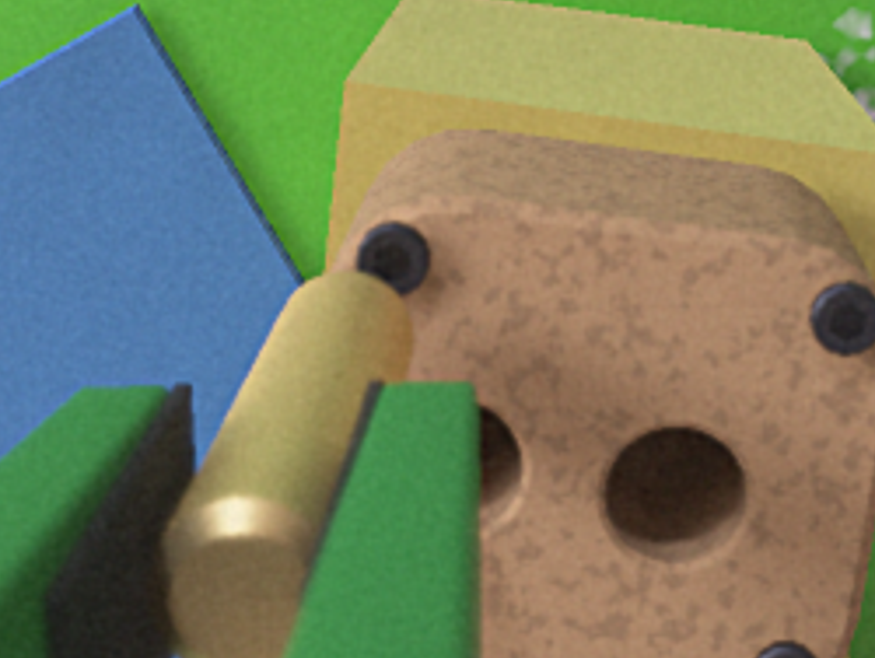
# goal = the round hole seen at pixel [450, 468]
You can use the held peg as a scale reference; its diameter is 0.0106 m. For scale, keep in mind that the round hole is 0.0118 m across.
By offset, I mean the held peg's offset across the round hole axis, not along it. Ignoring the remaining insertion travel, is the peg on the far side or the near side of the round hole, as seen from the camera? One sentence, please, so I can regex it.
It is on the near side.
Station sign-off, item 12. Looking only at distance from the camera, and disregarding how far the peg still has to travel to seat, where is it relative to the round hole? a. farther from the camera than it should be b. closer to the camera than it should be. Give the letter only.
b
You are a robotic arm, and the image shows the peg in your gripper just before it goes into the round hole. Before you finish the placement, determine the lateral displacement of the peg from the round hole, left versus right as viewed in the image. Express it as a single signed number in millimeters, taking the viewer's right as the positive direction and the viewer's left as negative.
-11 mm
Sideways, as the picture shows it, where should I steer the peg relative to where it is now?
Further right
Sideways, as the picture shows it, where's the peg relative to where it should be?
Too far left
